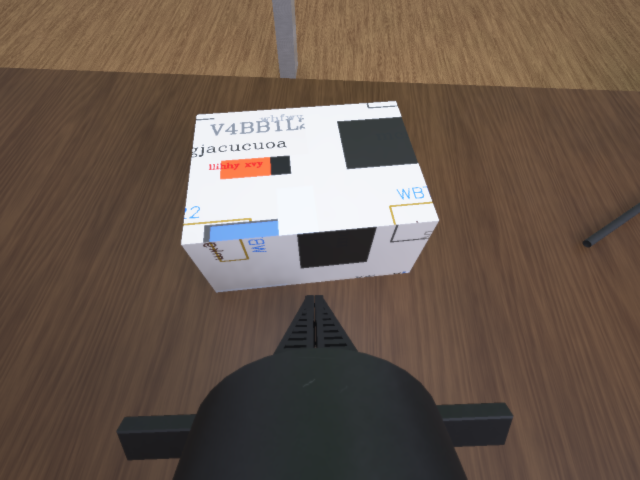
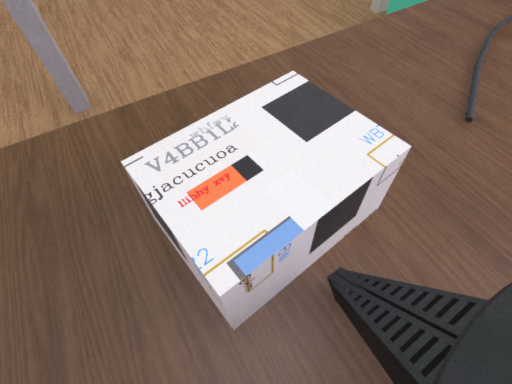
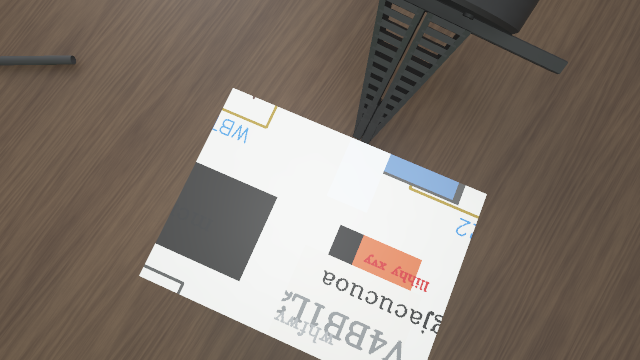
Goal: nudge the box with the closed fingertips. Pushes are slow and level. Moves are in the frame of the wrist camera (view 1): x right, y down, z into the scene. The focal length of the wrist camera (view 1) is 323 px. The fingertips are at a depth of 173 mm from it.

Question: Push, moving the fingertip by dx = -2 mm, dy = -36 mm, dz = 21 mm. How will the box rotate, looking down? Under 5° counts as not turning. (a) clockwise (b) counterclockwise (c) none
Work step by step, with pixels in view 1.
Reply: The push goes from [314, 308] to [311, 240].
In view 1, it goes mostly up.
The center of mass is at [306, 196]. Projected to the push's height, it's at [307, 217].
The push's line passes through the center of mass.
Pushing up, through the center of mass, slides it with almost no turn.
Answer: c

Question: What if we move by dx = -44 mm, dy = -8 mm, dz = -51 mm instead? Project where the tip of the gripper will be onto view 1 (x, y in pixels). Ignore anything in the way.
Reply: [196, 315]

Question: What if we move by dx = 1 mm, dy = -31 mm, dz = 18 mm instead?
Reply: [317, 248]

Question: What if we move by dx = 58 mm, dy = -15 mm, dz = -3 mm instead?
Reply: [424, 280]

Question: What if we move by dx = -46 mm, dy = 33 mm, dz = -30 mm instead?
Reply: [209, 396]
